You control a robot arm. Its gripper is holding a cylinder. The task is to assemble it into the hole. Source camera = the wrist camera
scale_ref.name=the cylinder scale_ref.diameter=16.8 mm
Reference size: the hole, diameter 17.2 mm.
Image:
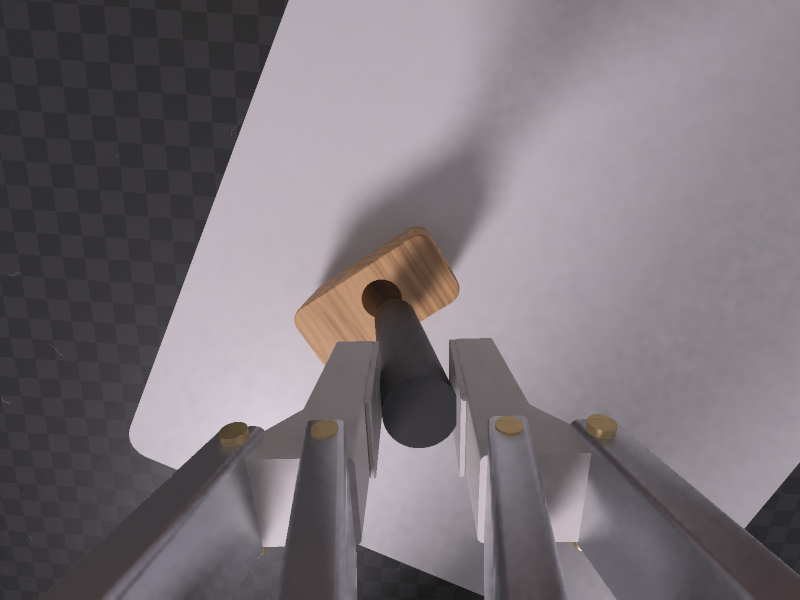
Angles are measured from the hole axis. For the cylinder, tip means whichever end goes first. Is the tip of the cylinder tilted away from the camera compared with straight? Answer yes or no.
yes
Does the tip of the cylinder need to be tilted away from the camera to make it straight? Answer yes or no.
no
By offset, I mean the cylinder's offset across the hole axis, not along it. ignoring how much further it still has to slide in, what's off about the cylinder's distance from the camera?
it's too far
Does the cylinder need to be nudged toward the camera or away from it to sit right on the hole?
Toward it
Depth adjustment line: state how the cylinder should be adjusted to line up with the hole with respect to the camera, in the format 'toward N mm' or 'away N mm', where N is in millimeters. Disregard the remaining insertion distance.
toward 4.3 mm
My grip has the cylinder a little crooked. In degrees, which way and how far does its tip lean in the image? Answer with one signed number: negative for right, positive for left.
5°
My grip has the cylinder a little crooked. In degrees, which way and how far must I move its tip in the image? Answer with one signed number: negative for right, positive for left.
-5°
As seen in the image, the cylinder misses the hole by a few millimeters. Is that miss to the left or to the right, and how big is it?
To the right, 7.1 mm
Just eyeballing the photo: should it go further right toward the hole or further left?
It should go further left.
